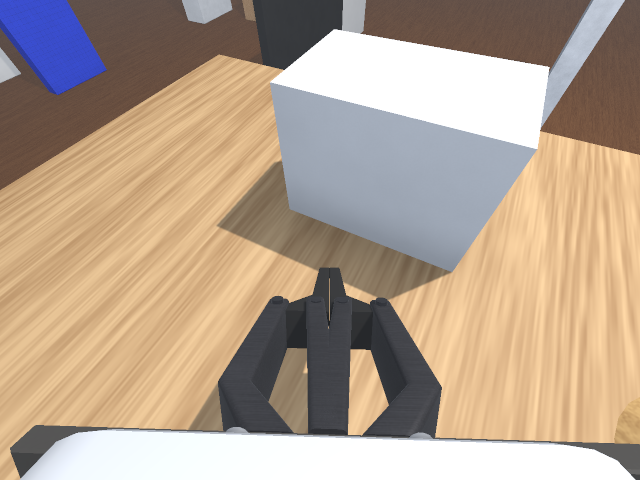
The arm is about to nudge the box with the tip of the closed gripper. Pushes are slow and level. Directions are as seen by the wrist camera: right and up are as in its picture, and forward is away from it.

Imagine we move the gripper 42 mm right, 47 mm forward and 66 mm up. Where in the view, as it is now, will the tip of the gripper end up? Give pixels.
(387, 176)

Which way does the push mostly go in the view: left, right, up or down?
up

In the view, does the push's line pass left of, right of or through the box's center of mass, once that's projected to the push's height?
Through it

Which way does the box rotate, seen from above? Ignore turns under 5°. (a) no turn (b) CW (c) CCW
a

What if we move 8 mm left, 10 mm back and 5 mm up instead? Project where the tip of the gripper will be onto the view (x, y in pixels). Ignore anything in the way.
(313, 275)

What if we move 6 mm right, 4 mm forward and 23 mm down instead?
(339, 322)

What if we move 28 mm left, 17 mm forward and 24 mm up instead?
(281, 238)

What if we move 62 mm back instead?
(335, 309)

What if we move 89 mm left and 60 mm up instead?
(164, 170)

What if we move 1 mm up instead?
(329, 280)
